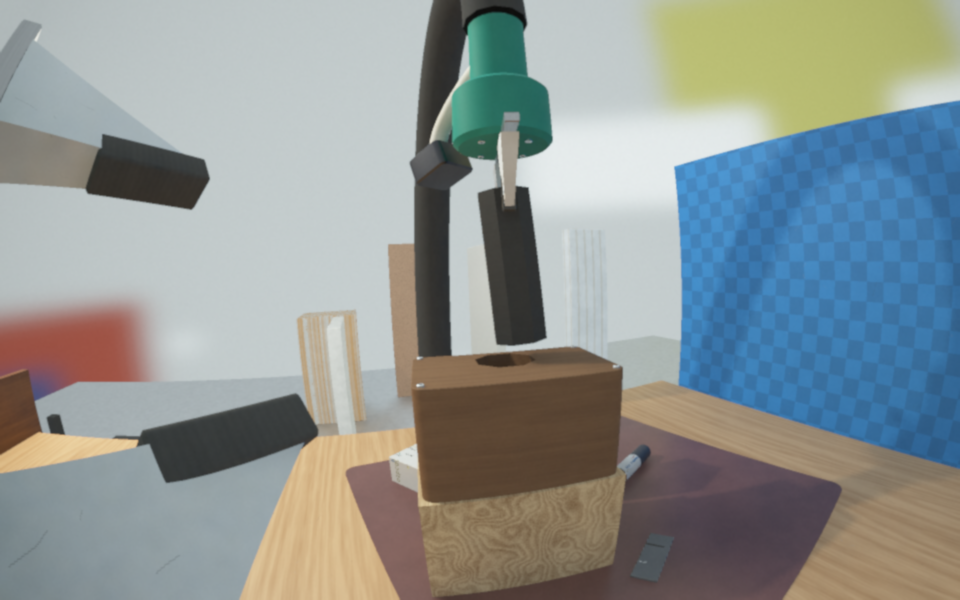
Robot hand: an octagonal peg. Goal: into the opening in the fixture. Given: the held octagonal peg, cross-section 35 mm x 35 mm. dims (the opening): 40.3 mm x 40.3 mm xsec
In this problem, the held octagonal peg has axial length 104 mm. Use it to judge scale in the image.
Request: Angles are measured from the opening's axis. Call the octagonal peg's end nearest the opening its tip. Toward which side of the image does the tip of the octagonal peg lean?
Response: Right
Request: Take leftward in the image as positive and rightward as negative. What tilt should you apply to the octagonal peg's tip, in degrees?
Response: 5°
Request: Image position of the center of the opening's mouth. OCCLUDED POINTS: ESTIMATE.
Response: x=504, y=359
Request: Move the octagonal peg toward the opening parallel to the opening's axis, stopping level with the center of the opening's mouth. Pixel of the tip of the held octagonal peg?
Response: x=521, y=358
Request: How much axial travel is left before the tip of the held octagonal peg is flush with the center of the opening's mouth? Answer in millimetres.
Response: 13 mm
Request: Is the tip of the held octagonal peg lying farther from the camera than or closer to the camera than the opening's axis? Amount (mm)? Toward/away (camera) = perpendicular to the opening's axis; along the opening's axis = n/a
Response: Hard to tell from this view: probably between 0 mm and 13 mm farther. A closer look or another angle would help.
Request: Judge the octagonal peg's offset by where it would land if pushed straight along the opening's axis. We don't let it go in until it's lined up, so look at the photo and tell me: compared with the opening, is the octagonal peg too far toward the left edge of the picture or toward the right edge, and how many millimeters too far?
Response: Toward the right edge, 11 mm
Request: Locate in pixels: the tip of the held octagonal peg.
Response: x=520, y=339
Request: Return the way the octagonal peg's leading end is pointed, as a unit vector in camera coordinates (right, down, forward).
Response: [0.12, 0.99, 0.09]
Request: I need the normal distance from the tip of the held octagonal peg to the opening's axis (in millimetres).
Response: 12
